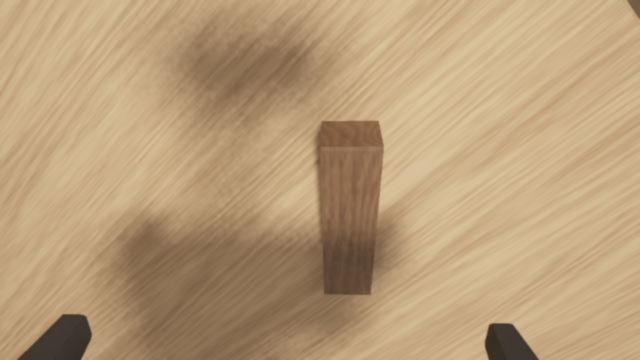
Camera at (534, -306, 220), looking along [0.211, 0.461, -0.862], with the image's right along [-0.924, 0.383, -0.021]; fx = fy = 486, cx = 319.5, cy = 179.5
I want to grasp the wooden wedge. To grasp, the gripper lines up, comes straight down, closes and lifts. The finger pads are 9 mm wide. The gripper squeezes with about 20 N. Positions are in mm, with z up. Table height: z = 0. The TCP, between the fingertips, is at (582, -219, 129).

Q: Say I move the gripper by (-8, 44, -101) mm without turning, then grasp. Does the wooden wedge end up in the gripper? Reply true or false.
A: false

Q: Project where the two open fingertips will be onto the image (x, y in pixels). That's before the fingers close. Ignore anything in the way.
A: (248, 221) and (467, 225)

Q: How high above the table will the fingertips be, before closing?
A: 28 mm

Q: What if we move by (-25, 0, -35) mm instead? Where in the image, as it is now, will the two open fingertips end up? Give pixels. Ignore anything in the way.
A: (201, 220) and (534, 226)

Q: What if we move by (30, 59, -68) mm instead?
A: (176, 313) and (407, 318)

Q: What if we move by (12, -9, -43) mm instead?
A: (98, 219) and (409, 224)
